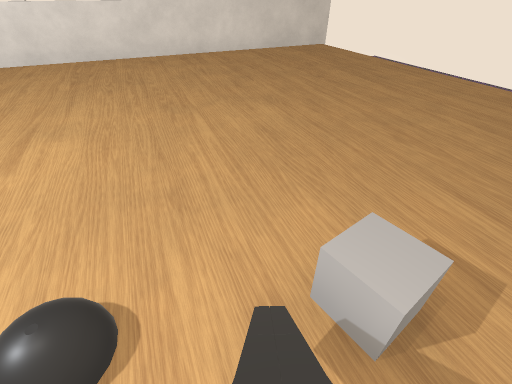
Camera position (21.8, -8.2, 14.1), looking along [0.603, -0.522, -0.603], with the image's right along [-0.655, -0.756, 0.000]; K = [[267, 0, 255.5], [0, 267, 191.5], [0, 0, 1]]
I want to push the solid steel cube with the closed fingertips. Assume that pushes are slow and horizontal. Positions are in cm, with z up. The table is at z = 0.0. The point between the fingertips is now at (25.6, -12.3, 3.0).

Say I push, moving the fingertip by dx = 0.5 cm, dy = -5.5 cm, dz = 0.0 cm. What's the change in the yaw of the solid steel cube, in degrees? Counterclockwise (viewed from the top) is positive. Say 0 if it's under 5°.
-30

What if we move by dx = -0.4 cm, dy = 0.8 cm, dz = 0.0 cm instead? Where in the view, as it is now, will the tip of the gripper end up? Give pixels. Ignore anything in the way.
(262, 343)
